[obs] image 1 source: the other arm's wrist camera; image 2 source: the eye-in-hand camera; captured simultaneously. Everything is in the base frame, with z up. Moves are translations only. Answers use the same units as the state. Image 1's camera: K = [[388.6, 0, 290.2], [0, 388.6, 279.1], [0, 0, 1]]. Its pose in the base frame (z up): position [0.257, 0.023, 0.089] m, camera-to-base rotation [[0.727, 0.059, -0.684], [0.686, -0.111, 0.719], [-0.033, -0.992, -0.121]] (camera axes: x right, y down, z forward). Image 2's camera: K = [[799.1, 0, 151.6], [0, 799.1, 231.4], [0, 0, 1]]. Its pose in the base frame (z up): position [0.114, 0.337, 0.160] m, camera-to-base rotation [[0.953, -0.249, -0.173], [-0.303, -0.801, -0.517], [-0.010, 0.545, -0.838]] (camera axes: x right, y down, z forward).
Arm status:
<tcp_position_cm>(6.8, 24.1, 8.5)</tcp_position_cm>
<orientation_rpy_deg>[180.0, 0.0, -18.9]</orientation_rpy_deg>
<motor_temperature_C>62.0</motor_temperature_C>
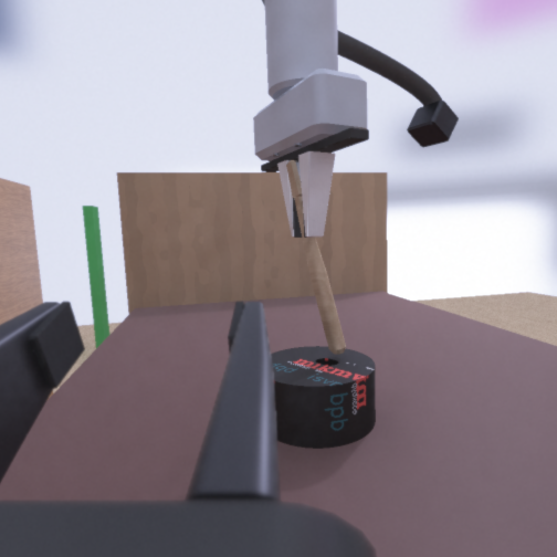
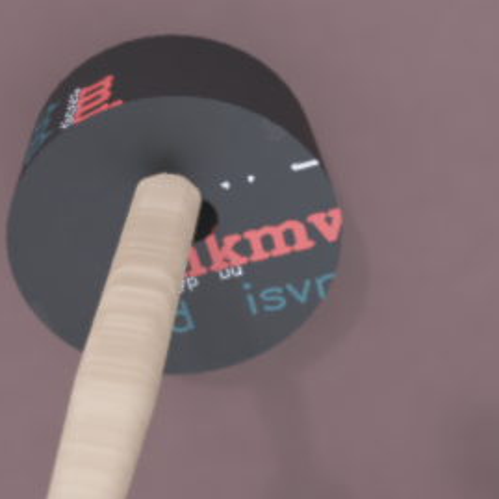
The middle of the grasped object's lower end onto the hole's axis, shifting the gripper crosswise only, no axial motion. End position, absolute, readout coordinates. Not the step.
(6.7, 22.8, 8.5)
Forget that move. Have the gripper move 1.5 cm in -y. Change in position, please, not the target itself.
(0.0, -1.5, 0.0)
